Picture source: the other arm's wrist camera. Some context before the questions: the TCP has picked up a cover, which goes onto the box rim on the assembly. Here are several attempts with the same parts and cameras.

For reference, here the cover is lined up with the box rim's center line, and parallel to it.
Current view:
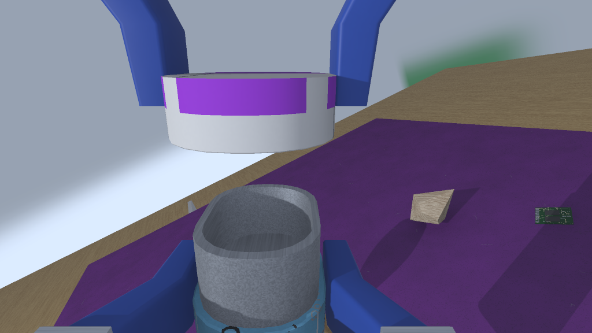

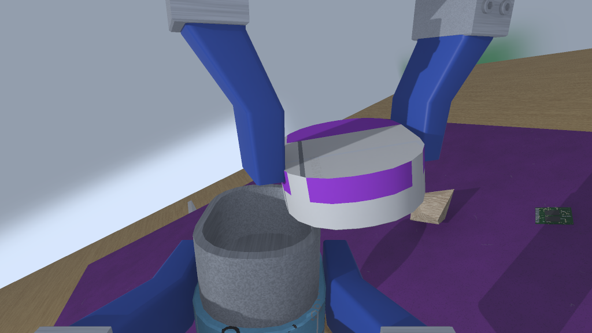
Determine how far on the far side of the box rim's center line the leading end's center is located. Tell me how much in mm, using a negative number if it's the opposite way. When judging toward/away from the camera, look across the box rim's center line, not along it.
11

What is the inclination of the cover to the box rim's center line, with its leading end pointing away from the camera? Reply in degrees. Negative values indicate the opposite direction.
4

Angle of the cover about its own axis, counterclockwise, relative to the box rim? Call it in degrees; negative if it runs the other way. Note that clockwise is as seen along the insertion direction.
1

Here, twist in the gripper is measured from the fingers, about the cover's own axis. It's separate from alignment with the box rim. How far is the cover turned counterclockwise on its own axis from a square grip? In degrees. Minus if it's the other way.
-22

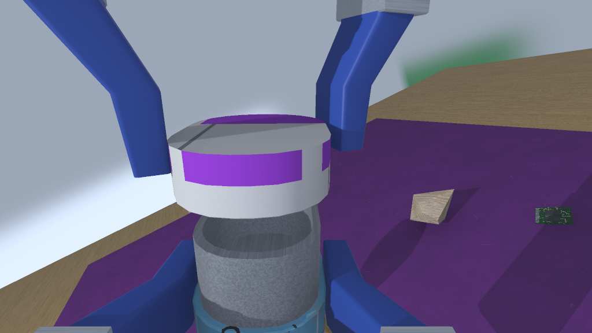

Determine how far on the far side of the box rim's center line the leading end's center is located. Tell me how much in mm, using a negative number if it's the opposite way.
1

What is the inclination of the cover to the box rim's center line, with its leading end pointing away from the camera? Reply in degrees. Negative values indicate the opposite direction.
0

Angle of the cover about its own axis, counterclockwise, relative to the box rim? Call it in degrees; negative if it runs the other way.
0

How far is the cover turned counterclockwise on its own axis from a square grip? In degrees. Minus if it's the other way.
-24

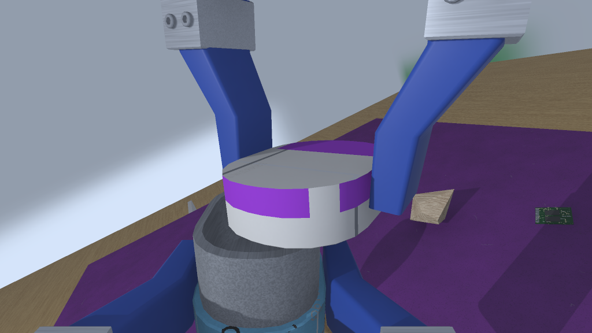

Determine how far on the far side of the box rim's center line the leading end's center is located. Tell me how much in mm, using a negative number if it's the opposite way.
0

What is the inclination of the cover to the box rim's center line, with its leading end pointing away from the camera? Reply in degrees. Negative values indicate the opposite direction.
-3

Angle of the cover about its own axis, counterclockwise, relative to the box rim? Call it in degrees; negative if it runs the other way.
-32

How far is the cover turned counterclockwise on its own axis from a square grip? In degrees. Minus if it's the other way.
0

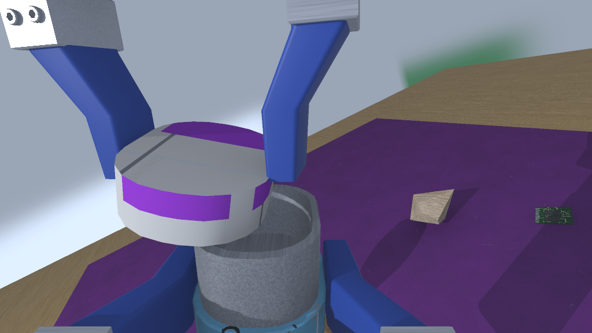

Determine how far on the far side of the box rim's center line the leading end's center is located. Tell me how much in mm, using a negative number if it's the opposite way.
10

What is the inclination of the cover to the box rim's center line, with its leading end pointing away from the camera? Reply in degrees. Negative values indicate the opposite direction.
8

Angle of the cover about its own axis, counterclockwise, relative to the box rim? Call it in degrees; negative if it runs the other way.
-3

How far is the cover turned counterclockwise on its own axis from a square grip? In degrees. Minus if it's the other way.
8

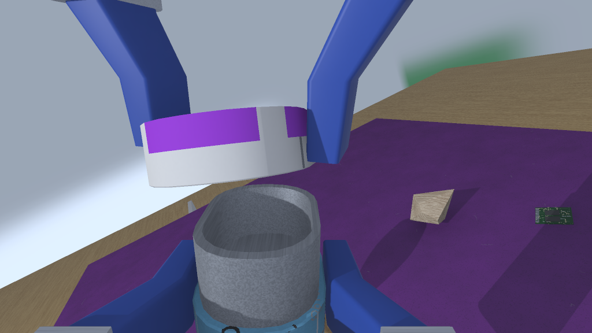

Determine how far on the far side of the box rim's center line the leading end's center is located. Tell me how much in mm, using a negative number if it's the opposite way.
-1

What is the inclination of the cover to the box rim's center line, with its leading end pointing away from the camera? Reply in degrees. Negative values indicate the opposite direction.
-14

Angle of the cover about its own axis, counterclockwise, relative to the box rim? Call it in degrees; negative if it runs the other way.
-9

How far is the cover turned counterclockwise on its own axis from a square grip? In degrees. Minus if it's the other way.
7

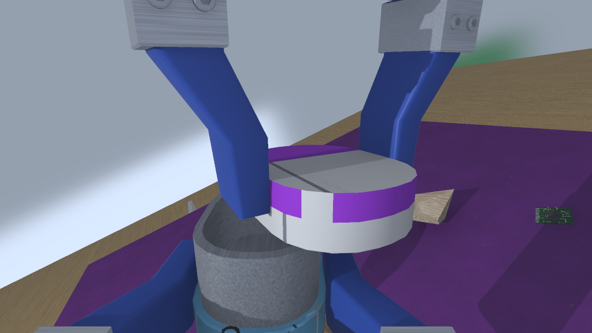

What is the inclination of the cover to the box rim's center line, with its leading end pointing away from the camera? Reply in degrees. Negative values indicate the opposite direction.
-3

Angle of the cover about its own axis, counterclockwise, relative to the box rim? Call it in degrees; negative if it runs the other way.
29

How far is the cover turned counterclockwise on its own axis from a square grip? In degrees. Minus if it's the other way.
0

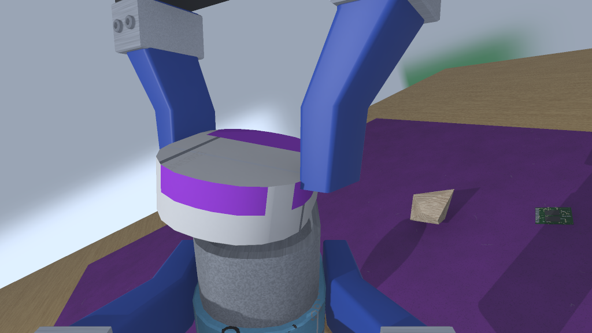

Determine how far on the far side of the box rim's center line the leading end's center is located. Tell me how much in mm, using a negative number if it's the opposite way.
1

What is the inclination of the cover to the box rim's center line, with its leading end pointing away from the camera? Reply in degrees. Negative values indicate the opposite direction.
2

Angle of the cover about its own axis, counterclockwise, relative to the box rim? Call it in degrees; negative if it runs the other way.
-13

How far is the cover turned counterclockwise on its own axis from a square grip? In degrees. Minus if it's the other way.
22
